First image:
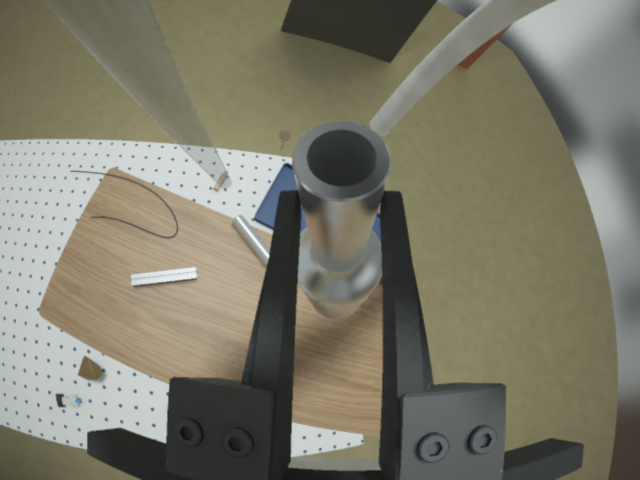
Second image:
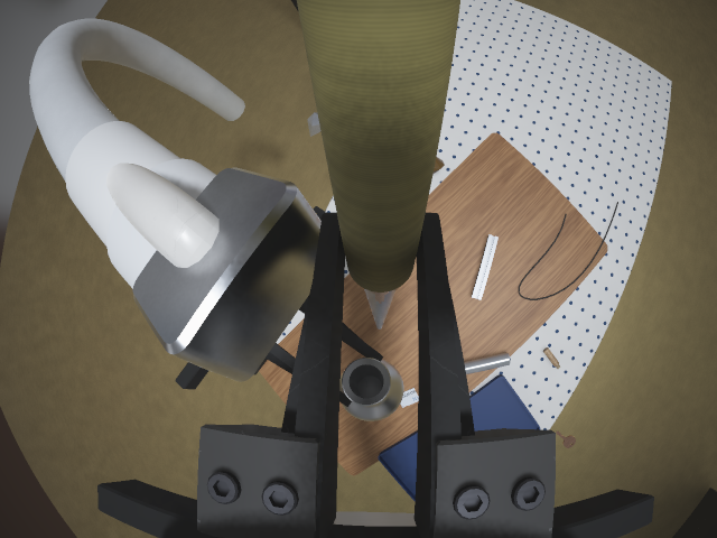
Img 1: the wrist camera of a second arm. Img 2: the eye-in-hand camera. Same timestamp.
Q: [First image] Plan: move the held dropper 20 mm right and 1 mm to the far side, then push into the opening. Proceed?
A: Yes. It's already straight, so go ahead.
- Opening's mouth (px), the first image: (341,156)
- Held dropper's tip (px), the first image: (226,183)
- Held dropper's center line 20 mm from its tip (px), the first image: (168,102)
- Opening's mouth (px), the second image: (366,381)
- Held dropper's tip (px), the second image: (379,326)
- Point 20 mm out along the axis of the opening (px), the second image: (363,377)
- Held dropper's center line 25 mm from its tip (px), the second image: (379,305)
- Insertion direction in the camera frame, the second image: [0.06, 0.39, 0.92]
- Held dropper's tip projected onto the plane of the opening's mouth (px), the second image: (379,328)
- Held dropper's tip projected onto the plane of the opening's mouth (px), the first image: (232,192)
